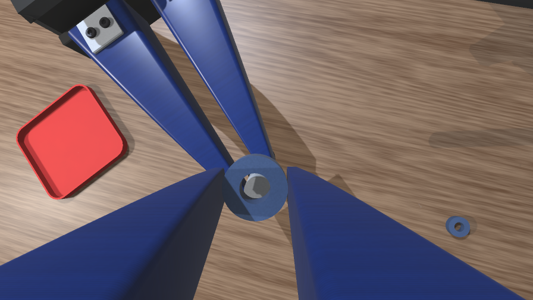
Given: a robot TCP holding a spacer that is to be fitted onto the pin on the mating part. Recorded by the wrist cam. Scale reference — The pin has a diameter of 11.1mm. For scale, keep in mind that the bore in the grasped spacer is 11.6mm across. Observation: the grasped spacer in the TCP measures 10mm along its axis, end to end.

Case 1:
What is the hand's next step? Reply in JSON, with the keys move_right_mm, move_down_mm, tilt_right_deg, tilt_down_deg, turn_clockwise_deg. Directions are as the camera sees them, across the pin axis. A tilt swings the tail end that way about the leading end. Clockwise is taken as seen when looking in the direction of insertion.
{"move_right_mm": 0.1, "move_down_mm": 3.8, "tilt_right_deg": 0, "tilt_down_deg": 0, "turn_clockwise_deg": 0}

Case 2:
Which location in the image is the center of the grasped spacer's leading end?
(256, 184)

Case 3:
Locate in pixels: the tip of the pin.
(257, 190)

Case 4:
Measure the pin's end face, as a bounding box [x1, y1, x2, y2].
[244, 177, 270, 203]

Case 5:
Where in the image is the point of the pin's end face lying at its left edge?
(243, 190)

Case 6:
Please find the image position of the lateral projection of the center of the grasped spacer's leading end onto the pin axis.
(256, 193)

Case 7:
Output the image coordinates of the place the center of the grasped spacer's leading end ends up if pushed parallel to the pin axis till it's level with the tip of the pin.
(256, 181)
